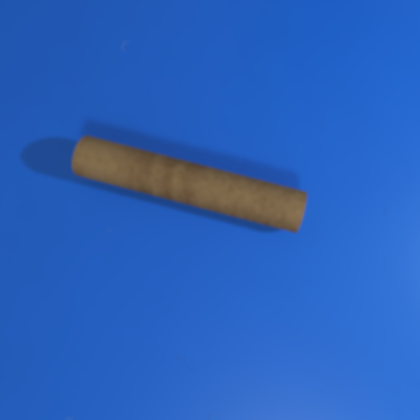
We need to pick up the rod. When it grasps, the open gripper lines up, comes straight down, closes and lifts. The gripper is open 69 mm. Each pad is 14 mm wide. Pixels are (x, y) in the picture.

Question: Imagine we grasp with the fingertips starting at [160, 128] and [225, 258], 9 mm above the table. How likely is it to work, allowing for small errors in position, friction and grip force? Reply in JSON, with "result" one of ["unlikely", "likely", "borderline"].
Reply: {"result": "borderline"}
